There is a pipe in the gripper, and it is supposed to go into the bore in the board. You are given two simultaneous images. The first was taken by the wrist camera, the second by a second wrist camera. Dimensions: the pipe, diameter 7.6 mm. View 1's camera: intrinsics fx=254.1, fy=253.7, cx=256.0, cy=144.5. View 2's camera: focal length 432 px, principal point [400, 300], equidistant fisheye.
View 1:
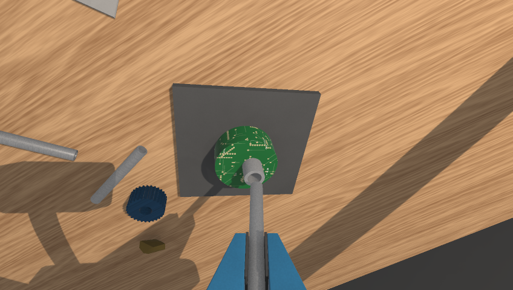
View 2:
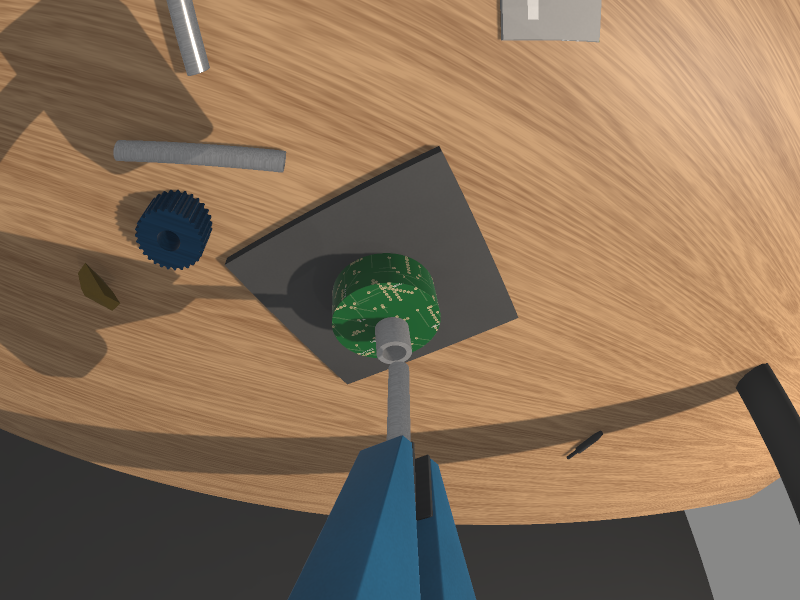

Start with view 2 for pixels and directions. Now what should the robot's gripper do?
Swing the pipe's tail end 4.8 deg right and 7.2 deg away from the camera, pivoting on its tip. Move the pipe 1 mm left. Then guide it straight in.
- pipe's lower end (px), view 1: [256, 185]
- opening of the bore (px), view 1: [254, 178]
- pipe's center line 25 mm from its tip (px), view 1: [256, 219]
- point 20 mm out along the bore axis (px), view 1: [259, 201]
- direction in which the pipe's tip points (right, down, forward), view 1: [0.00, -0.60, 0.80]
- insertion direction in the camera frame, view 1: [-0.15, -0.58, 0.80]
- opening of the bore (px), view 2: [394, 353]
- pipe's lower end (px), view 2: [398, 368]
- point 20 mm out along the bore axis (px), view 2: [399, 396]
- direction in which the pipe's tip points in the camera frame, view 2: [0.00, -0.60, 0.80]
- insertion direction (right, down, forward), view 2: [-0.09, -0.69, 0.72]
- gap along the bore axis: 8 mm
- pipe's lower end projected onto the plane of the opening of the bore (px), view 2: [397, 352]
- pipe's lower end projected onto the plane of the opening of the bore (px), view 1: [254, 177]
